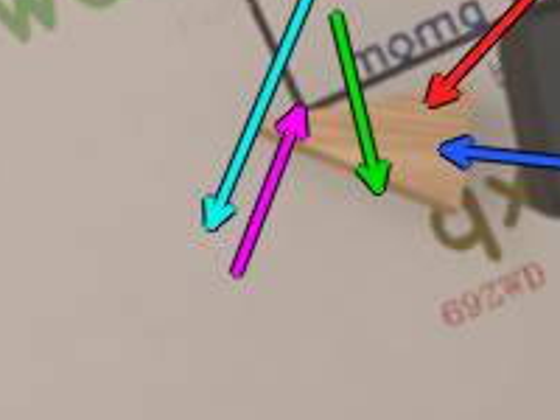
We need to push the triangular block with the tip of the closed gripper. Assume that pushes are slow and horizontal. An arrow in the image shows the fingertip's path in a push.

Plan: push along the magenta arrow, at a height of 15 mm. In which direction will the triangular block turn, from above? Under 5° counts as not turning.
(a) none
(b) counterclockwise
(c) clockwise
c
